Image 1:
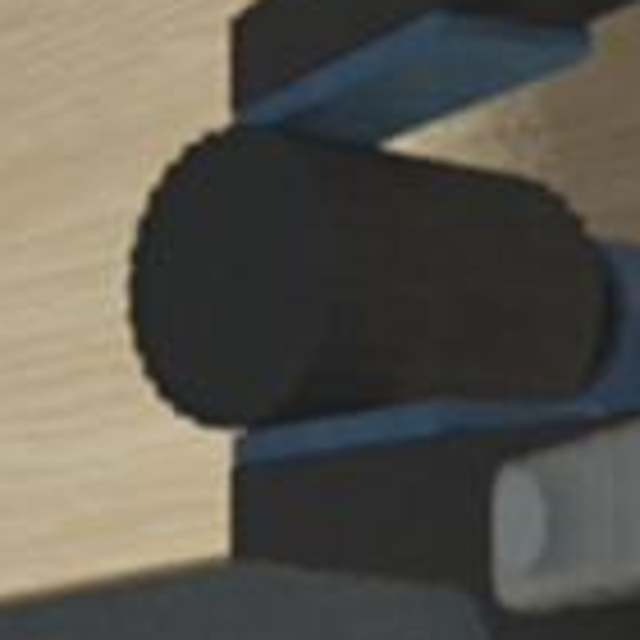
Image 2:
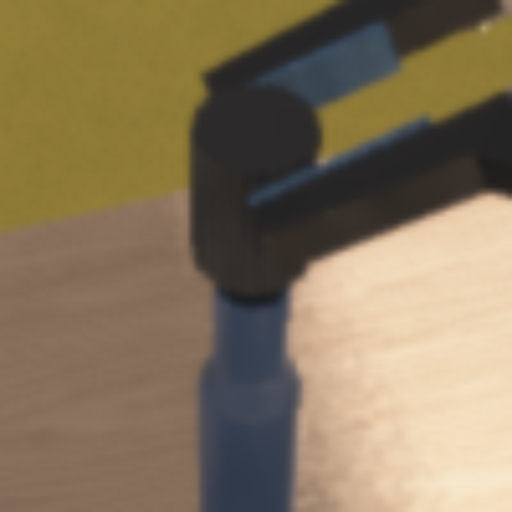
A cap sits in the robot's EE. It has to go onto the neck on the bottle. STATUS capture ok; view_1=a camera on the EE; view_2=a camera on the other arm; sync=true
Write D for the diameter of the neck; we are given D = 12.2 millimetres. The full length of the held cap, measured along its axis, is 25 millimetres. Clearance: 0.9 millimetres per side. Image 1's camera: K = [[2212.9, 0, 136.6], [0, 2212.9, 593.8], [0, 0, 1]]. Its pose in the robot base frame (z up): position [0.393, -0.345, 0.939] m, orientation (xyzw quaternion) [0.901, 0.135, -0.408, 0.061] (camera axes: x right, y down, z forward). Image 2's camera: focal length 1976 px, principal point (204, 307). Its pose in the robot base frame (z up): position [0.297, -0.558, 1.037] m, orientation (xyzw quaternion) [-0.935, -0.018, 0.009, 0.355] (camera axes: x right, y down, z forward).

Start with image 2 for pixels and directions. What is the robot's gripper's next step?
It's lined up and straight, so push it straight on.
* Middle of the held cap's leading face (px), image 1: (492, 311)
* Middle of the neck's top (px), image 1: (556, 318)
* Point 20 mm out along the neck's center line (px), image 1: (360, 292)
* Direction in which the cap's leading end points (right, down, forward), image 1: [0.75, 0.00, 0.66]
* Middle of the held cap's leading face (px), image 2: (253, 249)
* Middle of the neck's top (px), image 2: (252, 280)
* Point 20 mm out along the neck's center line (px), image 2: (254, 186)
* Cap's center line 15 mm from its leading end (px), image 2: (254, 178)
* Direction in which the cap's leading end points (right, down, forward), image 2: [0.00, 0.66, 0.75]
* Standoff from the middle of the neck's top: 6.9 mm
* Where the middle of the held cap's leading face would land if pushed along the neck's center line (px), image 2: (252, 280)
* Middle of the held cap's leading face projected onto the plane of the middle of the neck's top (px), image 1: (556, 320)

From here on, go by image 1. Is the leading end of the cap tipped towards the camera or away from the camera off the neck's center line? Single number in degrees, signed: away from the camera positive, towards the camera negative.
0
